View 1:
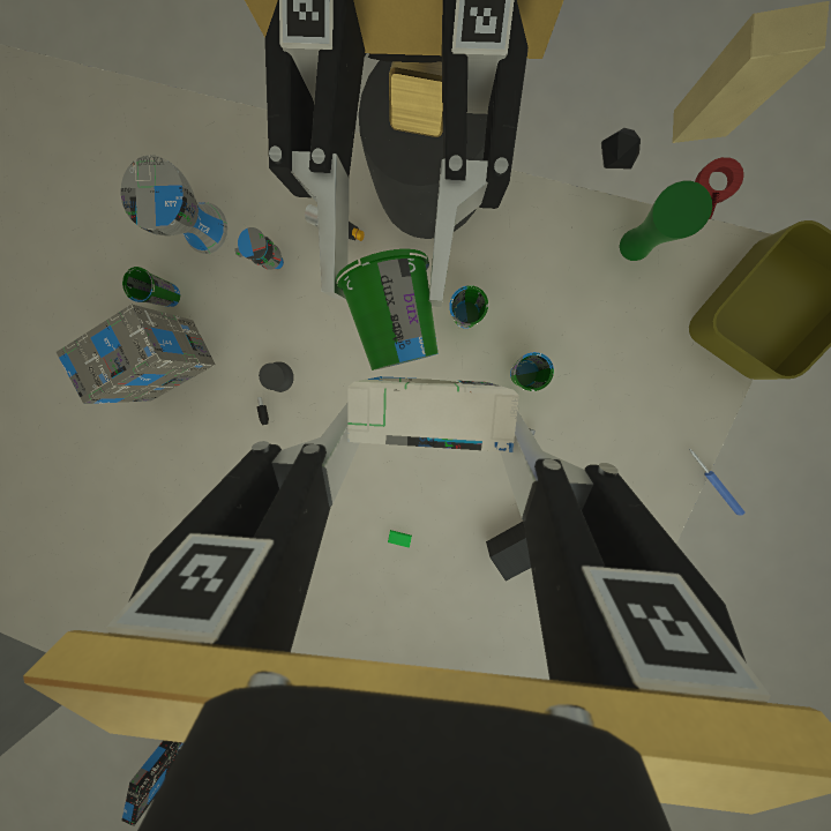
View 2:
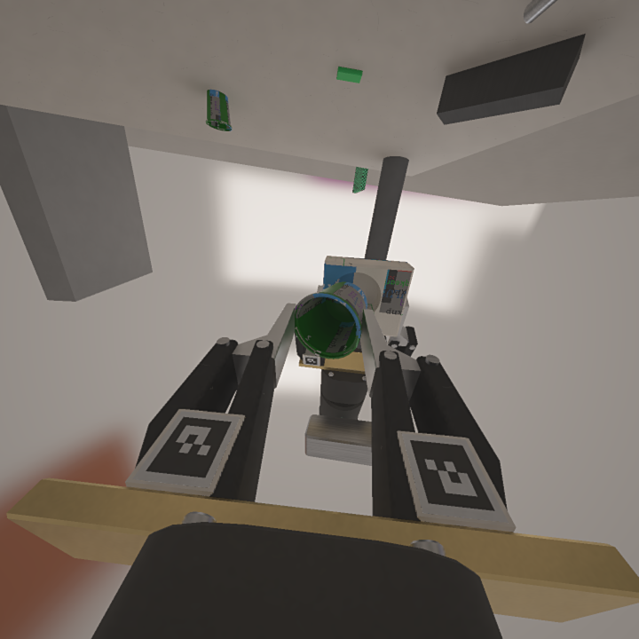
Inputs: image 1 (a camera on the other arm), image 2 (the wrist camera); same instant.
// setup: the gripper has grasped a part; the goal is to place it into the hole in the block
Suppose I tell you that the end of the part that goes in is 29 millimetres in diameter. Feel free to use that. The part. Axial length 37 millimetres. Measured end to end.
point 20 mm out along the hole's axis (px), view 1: [421, 333]
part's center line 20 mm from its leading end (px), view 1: [393, 314]
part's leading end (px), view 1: [405, 362]
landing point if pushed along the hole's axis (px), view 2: [345, 299]
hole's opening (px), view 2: [355, 297]
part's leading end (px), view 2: [345, 303]
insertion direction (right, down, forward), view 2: [0.11, -0.45, 0.89]
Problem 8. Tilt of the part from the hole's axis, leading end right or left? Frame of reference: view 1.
right
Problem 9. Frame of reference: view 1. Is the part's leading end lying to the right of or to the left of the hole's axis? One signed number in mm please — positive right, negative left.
-6.5
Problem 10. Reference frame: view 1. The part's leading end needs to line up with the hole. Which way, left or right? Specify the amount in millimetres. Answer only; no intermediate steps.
6.5 mm right
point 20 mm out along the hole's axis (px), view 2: [356, 309]
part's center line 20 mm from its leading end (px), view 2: [335, 315]
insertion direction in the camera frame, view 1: [-0.05, 0.98, 0.18]
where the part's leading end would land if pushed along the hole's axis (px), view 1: [404, 380]
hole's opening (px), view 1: [419, 380]
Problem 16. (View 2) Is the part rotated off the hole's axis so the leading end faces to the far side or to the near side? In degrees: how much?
2 degrees to the far side
